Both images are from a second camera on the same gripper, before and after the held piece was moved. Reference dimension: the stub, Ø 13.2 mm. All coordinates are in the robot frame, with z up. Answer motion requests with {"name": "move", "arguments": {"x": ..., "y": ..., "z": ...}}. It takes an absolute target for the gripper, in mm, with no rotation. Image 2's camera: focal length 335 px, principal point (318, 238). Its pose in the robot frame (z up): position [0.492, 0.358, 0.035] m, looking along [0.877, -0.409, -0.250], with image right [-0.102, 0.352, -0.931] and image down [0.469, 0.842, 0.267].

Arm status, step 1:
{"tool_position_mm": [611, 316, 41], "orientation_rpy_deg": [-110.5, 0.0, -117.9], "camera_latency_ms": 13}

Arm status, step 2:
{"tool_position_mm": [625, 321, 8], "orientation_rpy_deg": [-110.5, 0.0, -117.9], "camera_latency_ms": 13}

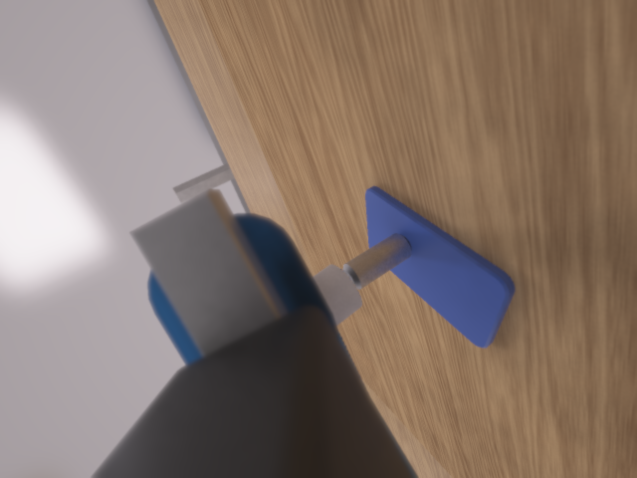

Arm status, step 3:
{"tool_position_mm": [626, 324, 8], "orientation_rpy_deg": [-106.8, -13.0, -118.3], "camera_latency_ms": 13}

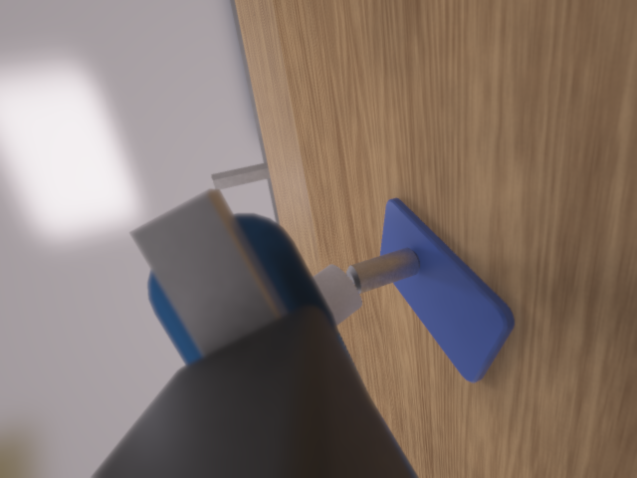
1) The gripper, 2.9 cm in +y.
{"name": "move", "arguments": {"x": 626, "y": 353, "z": 8}}
